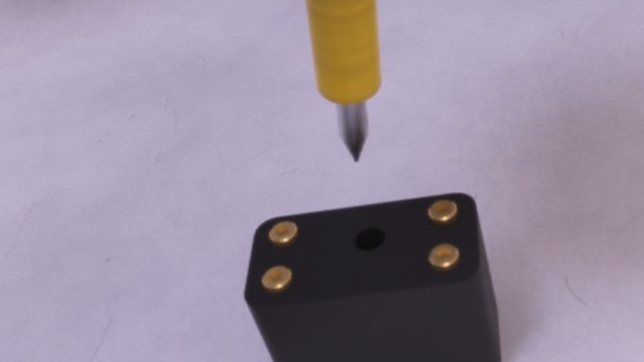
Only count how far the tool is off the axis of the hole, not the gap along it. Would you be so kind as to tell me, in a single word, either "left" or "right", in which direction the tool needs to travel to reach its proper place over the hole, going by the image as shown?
left

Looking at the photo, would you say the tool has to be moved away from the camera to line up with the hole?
No

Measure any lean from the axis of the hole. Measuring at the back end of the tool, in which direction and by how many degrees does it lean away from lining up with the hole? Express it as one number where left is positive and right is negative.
-7°

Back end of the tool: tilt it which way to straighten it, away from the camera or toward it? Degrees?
Away from the camera, 11°

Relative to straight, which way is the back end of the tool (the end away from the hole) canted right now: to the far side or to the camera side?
Camera side
